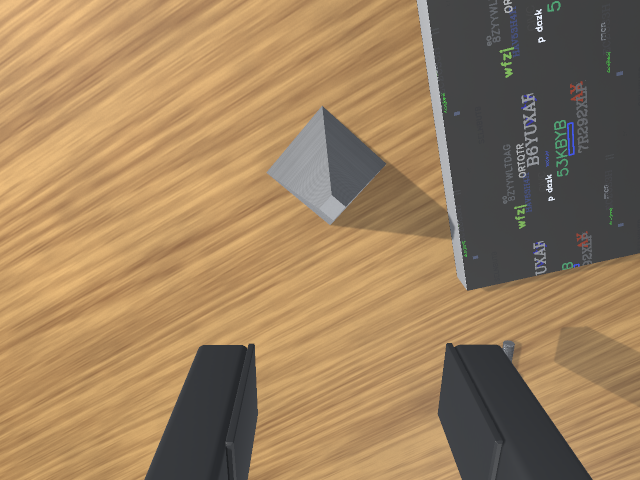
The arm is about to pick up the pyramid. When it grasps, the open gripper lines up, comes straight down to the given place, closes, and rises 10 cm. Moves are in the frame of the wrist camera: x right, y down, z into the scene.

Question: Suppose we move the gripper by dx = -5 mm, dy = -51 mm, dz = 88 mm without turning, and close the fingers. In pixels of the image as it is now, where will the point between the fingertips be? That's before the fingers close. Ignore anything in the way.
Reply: [326, 207]

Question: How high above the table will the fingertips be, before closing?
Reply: 87 mm

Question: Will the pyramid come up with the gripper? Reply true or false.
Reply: true

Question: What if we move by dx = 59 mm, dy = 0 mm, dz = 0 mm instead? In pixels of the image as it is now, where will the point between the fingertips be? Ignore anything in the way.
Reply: [575, 379]

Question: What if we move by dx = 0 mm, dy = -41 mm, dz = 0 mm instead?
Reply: [349, 222]

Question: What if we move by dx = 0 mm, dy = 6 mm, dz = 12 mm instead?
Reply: [346, 388]
